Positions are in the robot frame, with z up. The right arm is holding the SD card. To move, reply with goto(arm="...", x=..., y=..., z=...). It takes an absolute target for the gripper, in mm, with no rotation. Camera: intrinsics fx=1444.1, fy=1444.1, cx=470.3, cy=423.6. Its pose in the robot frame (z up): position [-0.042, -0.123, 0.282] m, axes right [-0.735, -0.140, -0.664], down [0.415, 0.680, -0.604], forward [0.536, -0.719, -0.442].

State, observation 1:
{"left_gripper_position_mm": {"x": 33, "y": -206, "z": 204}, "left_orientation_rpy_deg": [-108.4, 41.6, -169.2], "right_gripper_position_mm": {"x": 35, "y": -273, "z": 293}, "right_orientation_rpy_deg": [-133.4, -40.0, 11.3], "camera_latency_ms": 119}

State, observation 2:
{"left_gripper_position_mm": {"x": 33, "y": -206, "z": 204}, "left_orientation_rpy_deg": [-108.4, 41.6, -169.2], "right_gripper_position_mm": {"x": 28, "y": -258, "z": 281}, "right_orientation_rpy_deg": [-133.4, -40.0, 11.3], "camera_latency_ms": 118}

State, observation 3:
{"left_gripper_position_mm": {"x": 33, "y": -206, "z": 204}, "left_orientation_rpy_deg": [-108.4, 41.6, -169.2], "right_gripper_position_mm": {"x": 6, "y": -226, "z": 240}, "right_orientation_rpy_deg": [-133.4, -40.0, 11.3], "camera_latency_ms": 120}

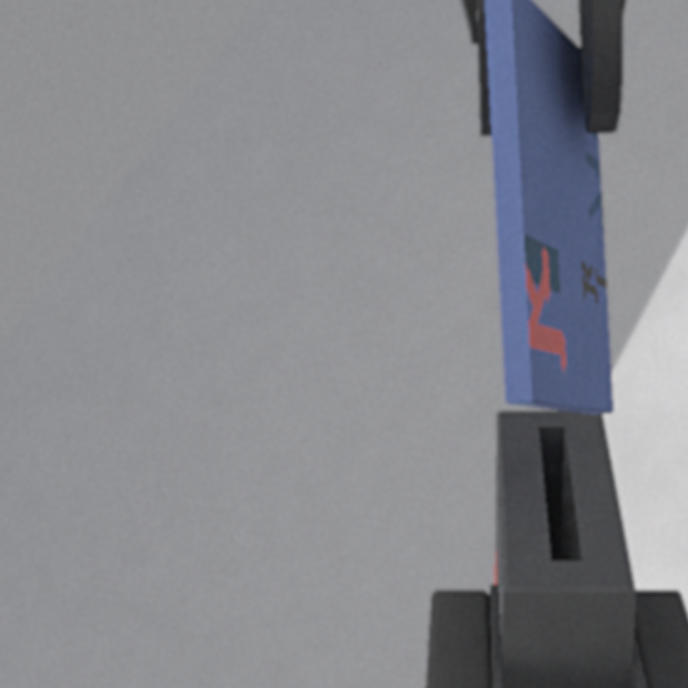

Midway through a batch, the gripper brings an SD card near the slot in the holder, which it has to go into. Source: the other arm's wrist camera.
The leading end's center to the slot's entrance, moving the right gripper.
goto(arm="right", x=14, y=-229, z=231)

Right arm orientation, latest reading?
[-133.4, -40.0, 11.3]
